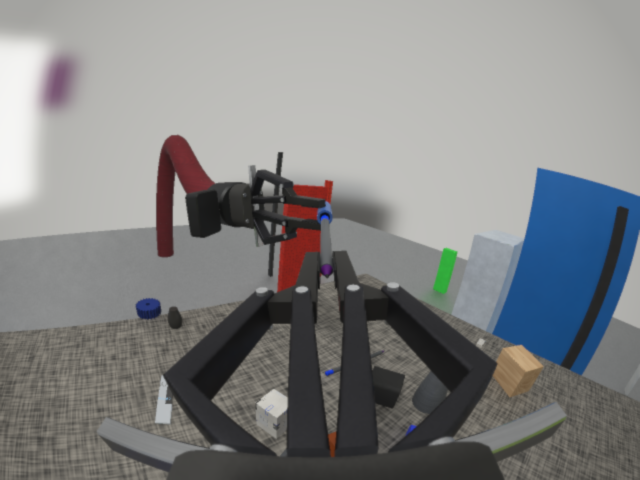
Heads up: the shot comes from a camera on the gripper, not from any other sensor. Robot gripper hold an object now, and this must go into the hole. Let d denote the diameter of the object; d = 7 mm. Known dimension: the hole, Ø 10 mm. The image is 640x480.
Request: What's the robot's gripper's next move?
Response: It's lined up and straight, so guide it straight in.

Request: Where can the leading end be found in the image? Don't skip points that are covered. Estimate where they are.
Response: (324, 219)

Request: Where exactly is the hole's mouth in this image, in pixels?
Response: (324, 217)

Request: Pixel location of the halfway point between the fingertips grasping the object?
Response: (326, 259)

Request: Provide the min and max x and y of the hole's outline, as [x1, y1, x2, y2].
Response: [319, 212, 330, 222]

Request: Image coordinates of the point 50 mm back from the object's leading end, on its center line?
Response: (325, 234)

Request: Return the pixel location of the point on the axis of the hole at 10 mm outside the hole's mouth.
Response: (324, 220)

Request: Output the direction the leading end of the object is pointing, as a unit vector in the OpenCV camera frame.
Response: [0.01, -0.30, 0.96]

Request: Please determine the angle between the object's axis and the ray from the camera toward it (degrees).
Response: 12.7 degrees

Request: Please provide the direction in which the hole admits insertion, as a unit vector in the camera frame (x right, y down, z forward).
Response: [0.01, -0.30, 0.96]

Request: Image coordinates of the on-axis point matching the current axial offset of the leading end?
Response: (324, 219)

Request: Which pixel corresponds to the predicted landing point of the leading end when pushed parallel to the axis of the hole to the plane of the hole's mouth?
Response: (324, 217)
